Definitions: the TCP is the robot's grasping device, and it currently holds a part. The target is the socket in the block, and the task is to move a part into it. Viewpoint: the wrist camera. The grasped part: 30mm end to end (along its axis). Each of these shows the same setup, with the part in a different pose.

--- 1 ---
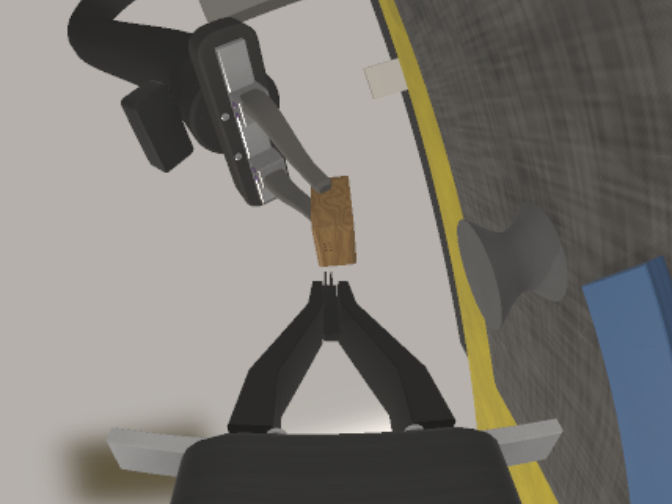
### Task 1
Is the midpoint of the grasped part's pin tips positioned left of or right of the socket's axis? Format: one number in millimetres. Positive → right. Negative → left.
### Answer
-1

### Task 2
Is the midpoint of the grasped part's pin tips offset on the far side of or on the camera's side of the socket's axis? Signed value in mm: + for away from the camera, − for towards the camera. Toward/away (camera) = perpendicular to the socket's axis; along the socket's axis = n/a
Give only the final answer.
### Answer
-1

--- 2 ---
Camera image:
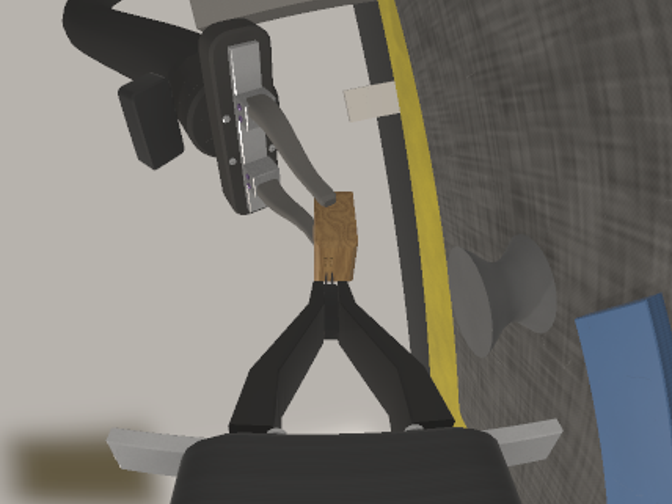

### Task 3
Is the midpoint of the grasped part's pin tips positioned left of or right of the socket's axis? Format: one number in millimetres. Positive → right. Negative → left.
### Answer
0

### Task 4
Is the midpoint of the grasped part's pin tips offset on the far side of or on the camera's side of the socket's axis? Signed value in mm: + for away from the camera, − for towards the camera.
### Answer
0

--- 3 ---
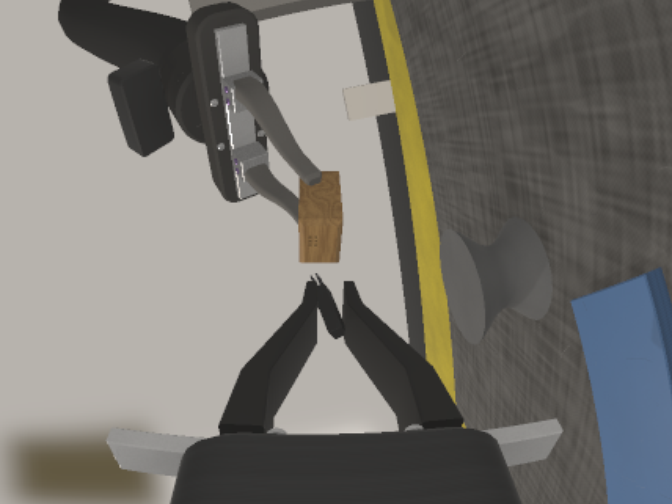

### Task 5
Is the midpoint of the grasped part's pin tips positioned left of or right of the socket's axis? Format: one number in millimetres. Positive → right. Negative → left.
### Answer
1

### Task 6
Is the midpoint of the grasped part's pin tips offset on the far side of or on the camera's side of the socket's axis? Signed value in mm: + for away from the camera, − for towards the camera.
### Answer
10

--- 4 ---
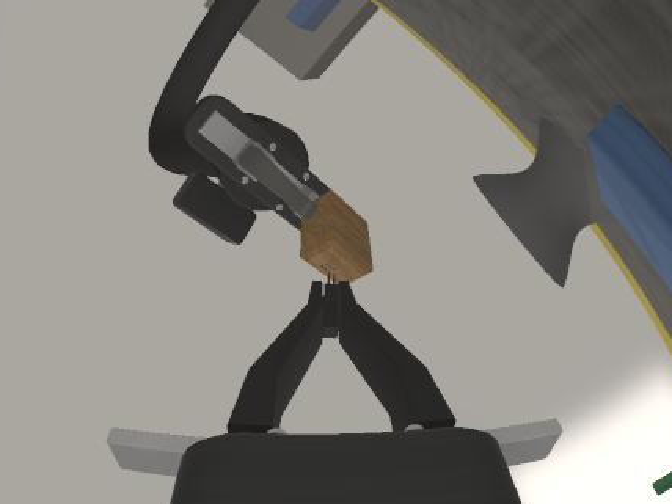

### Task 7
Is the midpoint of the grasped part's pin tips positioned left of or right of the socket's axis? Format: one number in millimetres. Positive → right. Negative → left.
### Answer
1

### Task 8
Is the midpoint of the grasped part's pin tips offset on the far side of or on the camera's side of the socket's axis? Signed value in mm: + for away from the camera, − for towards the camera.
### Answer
1

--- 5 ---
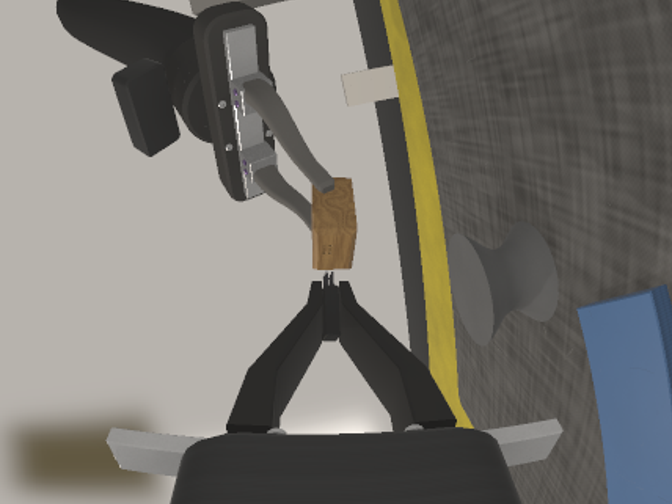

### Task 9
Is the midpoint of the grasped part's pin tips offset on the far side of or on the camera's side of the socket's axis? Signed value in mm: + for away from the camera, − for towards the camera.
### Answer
4

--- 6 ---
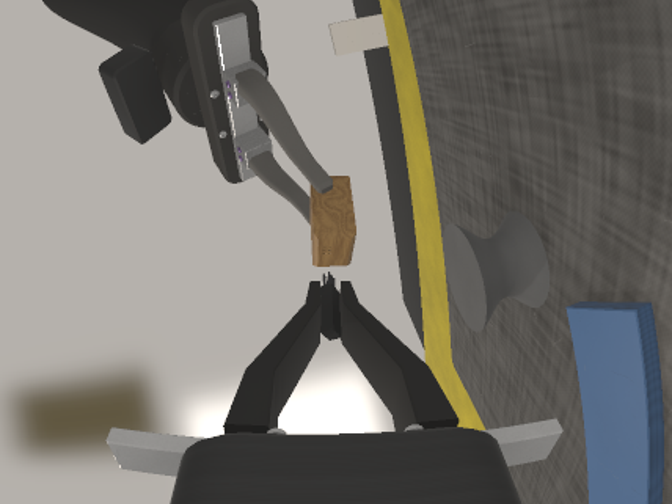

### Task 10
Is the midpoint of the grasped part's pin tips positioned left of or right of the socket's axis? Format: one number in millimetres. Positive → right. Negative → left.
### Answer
0

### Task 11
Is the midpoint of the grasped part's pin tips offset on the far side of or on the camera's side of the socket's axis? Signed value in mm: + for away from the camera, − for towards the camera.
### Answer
0

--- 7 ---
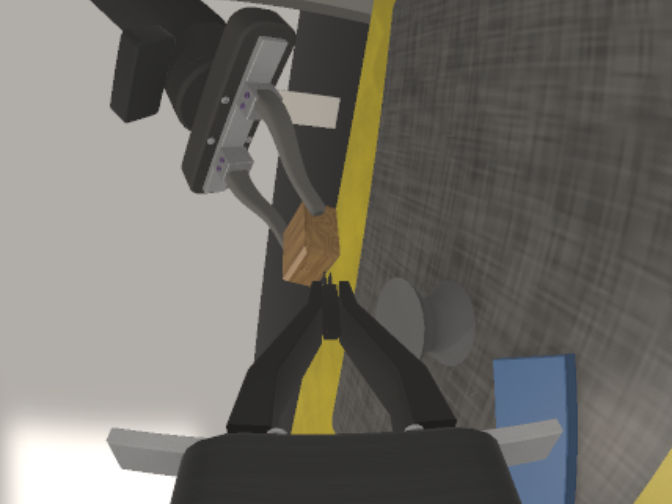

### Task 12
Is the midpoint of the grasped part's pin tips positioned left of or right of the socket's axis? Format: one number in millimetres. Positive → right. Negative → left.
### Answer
9

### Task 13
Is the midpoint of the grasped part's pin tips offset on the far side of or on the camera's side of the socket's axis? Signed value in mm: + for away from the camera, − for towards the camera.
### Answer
-15

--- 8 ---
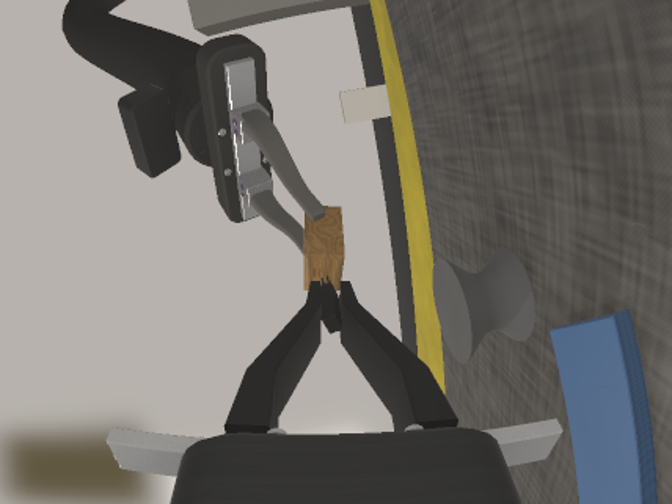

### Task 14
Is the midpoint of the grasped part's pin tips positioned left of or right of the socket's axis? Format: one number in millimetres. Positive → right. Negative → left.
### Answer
5

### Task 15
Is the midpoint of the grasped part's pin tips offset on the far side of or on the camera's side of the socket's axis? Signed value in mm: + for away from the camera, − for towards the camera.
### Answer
-9
